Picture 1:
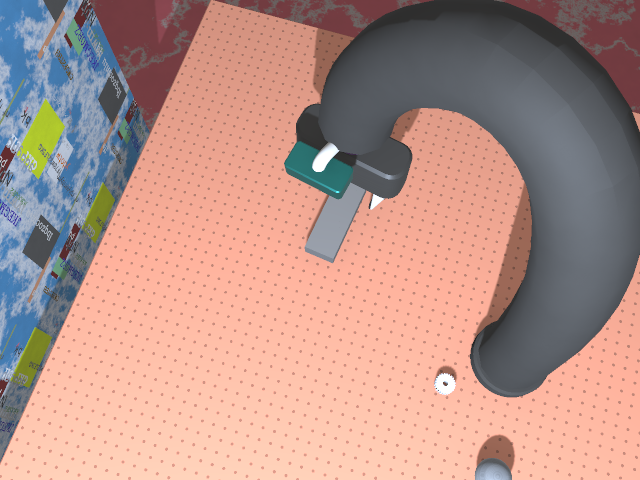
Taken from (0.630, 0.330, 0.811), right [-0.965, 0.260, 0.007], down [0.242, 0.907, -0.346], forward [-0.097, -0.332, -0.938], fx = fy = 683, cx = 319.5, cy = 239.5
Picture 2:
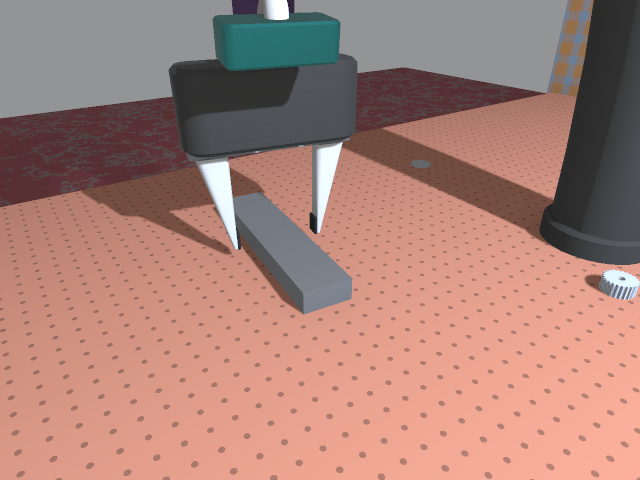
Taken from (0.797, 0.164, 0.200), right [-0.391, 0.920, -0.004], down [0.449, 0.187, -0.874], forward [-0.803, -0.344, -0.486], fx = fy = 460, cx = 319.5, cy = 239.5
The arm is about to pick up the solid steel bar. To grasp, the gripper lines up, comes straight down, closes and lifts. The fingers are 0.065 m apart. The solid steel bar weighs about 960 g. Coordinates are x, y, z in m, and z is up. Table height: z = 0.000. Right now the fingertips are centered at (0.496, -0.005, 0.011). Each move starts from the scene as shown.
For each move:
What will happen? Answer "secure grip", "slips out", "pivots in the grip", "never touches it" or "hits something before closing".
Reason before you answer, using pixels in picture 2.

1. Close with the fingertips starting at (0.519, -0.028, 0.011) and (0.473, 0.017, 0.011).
Open fingertips: (239, 246) and (312, 231)
Their height above the table: 0.011 m
Way in: clear.
The fingers overlap it by 0.007 m from their tips.
Width at the pads: 0.039 m
Once gripped, the pads press on it about 5° from head-on.
Weight: about 960 g
Center of mass: (278, 241), 0.003 m horizontally from the middle of where it's gripped
The pads can hold that.
Answer: secure grip

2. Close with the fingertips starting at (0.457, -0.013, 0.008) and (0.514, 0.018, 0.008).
Open fingertips: (289, 221) and (292, 257)
Their height above the table: 0.008 m
Way in: a finger hits the solid steel bar at (299, 247).
Answer: hits something before closing

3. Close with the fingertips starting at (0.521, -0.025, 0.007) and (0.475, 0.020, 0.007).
Open fingertips: (241, 252) and (313, 237)
Their height above the table: 0.007 m
Way in: clear.
The fingers overlap it by 0.011 m from their tips.
Width at the pads: 0.039 m
Once gripped, the pads press on it about 5° from head-on.
Weight: about 960 g
Center of mass: (278, 241), 0.001 m horizontally from the middle of where it's gripped
The pads can hold that.
Answer: secure grip

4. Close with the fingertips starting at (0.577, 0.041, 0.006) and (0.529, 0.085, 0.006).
Open fingertips: (282, 310) and (365, 286)
Their height above the table: 0.006 m
Way in: clear.
The fingers overlap it by 0.012 m from their tips.
Width at the pads: 0.038 m
Once gripped, the pads press on it head-on.
Weight: about 960 g
Center of mass: (278, 241), 0.086 m horizontally from the middle of where it's gripped
That's more twist than the pads can resist.
Answer: pivots in the grip

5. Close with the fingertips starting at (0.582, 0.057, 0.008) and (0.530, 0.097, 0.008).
Open fingertips: (300, 318) and (380, 289)
Their height above the table: 0.008 m
Way in: clear.
Between the pads: nothing. They close 0.004 m to the side of it.
Answer: never touches it
